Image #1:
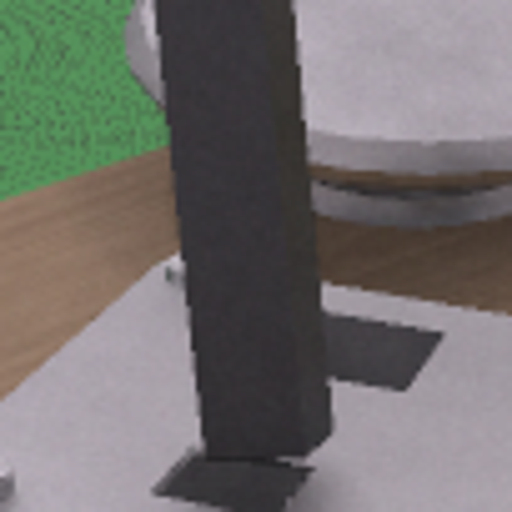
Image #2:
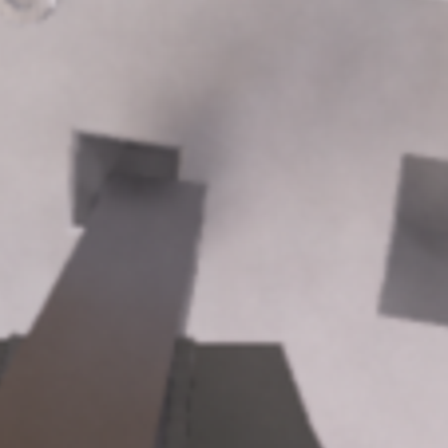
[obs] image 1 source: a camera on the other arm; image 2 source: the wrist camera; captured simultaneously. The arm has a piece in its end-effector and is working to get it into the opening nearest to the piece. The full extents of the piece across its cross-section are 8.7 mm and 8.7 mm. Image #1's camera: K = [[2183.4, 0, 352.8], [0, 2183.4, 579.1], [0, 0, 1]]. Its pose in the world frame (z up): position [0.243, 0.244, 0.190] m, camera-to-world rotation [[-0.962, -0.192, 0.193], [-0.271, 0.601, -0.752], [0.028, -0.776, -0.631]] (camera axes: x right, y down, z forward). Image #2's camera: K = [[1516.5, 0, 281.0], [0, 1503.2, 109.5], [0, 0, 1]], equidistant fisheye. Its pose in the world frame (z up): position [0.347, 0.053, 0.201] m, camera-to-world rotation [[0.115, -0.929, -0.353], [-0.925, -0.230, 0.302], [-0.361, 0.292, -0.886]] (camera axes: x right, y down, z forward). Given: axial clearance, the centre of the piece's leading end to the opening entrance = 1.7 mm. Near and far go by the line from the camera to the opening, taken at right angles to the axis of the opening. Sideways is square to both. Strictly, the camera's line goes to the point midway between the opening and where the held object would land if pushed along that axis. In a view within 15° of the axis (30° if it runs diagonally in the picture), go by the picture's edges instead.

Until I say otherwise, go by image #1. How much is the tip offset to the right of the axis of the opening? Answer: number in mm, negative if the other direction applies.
2.8
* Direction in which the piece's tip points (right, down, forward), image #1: [0.09, 0.96, 0.28]
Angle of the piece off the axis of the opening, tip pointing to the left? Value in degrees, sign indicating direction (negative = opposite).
-10
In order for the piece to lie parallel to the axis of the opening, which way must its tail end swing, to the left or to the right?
Right
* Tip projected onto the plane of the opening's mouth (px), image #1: (269,467)
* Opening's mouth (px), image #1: (233,480)
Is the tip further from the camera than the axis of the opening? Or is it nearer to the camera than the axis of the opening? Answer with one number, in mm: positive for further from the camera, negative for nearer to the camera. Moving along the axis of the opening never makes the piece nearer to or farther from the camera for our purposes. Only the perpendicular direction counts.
3.0
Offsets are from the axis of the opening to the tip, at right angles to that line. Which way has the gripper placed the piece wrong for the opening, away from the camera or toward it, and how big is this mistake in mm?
Away from the camera, 3.0 mm.
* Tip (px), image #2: (156,222)
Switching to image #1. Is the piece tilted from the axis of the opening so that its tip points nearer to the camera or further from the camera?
Nearer
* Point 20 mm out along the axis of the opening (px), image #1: (249,246)
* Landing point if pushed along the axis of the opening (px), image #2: (160,215)
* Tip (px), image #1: (270,448)
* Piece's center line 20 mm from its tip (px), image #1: (245,205)
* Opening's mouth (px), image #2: (123,190)
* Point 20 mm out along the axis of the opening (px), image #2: (62,283)
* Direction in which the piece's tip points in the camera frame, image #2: [-0.01, -0.15, 0.99]
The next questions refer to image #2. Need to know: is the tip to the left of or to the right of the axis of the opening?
Right
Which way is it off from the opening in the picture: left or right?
Right
